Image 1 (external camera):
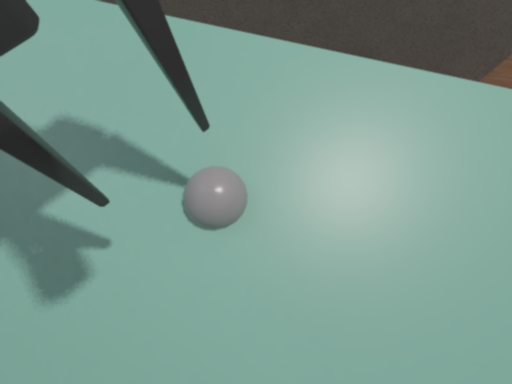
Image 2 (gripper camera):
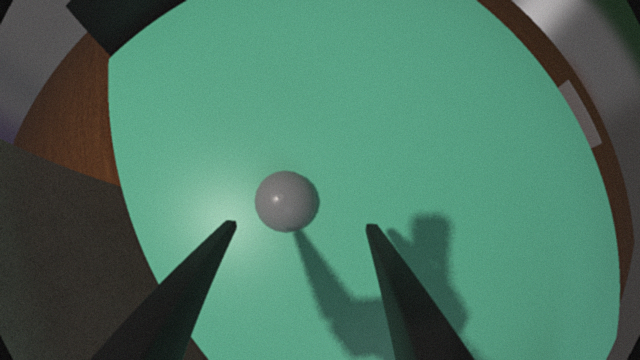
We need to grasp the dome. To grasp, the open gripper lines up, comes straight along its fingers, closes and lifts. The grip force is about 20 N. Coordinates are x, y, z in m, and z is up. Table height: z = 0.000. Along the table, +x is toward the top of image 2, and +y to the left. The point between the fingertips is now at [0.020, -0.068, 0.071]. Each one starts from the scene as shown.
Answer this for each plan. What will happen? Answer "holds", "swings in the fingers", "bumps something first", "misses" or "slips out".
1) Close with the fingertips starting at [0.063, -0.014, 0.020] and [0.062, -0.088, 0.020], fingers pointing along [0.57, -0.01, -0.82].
slips out
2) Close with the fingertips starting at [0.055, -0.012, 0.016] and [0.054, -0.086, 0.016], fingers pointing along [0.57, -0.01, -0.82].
slips out
